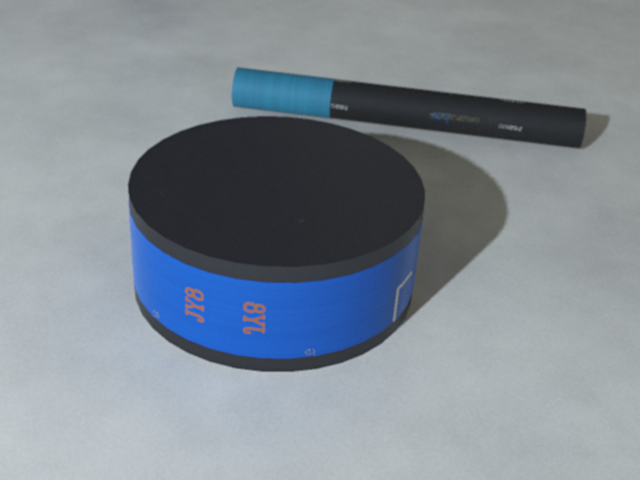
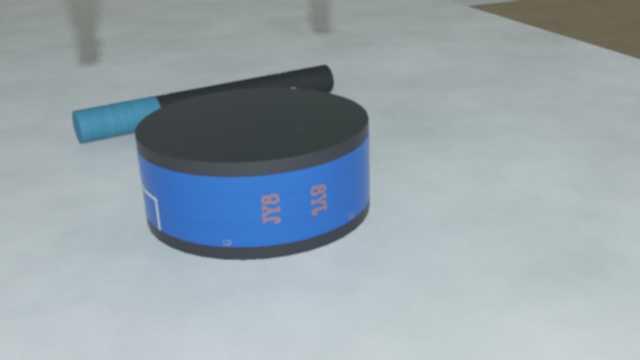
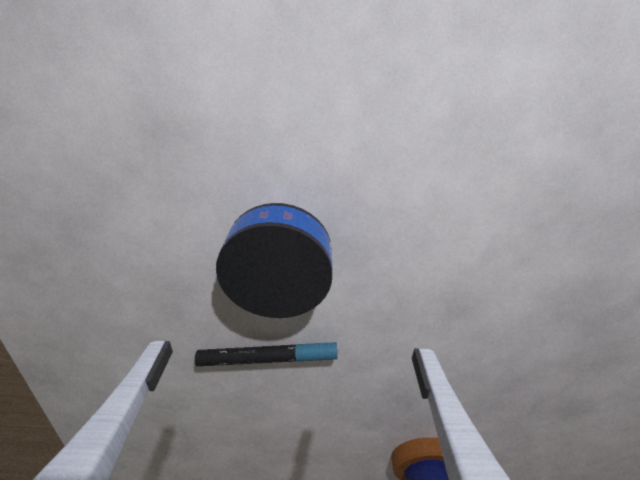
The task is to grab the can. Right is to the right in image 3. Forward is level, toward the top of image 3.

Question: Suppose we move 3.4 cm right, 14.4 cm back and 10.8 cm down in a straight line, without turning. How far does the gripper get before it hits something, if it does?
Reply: All the way
